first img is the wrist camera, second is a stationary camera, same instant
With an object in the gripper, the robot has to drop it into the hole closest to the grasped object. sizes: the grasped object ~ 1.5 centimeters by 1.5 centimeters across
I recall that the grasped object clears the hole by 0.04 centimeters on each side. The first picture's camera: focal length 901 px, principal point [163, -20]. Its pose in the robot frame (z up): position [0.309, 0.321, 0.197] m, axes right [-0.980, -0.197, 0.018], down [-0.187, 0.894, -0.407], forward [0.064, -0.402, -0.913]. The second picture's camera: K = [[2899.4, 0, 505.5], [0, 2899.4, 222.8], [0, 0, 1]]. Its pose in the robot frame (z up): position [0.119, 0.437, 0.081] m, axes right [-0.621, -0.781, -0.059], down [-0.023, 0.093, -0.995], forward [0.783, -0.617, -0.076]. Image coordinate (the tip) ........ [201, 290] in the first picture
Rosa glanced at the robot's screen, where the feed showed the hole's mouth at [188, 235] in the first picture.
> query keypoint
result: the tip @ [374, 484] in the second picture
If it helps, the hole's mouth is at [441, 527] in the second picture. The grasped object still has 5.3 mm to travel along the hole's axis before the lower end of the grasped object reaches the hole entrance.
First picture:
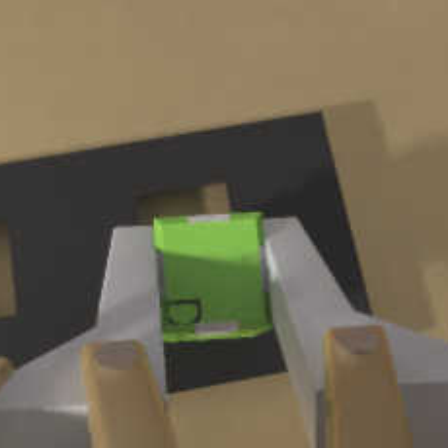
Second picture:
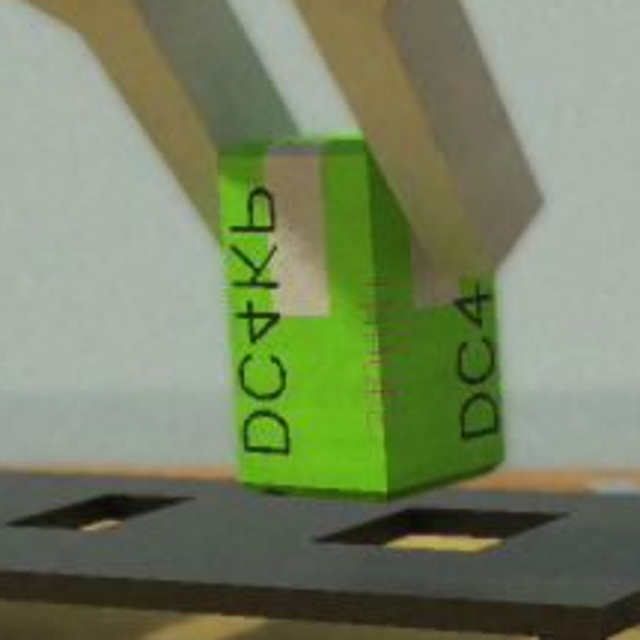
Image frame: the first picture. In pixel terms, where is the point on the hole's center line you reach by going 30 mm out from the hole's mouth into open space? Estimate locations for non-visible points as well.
[198, 203]
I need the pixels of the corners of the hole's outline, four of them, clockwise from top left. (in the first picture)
[136, 196], [224, 181], [243, 274], [150, 291]
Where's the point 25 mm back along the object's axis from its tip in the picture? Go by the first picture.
[211, 272]
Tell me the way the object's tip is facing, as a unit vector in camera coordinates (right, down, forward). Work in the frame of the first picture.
[-0.02, 0.41, 0.91]
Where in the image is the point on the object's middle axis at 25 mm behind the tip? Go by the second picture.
[354, 167]
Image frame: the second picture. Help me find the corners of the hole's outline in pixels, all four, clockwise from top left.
[307, 541], [411, 507], [572, 514], [474, 550]
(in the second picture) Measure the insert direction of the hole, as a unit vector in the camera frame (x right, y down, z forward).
[0.06, 1.00, 0.08]
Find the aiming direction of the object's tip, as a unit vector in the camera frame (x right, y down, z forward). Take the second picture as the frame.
[0.06, 1.00, 0.08]
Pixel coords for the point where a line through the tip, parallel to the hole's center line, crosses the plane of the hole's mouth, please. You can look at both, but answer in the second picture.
[378, 550]
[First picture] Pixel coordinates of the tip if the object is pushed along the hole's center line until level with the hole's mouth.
[199, 293]
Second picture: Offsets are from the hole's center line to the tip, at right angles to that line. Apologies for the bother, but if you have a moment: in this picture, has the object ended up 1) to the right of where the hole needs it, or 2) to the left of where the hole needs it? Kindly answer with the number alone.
2
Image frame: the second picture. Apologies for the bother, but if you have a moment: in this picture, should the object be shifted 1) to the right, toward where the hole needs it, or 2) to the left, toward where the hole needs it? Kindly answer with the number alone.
1
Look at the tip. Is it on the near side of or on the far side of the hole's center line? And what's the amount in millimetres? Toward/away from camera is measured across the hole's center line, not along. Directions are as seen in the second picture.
Near side, 8 mm
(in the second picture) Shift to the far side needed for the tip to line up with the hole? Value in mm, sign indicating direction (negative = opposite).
+8
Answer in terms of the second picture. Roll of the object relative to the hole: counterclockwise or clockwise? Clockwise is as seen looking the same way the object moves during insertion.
Clockwise
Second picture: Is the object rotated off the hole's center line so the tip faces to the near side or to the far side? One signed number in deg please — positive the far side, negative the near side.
0
